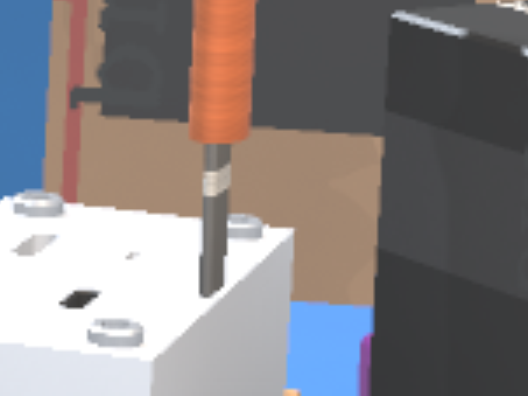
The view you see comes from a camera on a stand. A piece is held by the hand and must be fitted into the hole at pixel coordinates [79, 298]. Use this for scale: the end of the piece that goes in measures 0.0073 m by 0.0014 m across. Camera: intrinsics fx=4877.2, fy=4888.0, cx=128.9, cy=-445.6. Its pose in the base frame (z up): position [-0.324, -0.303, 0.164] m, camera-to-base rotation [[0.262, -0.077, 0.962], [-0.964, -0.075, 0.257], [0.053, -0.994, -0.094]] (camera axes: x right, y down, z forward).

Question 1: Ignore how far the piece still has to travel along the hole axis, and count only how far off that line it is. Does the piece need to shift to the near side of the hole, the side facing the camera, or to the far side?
far
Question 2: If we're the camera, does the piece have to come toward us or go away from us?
away from us
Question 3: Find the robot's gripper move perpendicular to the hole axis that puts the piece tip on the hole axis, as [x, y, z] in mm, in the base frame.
[4.5, 15.5, 0.0]
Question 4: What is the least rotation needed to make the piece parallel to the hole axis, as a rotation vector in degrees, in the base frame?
[1, -2, 0]
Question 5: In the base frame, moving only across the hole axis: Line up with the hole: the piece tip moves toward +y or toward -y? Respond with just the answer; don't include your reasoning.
+y
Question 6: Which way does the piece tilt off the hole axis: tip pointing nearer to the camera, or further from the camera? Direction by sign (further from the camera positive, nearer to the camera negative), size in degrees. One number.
-2
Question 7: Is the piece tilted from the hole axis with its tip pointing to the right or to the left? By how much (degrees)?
0 deg
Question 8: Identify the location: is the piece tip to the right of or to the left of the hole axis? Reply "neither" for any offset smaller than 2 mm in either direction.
Right
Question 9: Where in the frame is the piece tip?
(211, 291)
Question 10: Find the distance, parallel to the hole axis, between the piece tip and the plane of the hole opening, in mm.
3.6 mm
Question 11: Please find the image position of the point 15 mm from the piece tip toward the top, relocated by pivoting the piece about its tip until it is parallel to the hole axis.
(219, 150)
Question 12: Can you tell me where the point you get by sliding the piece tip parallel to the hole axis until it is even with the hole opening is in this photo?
(209, 325)
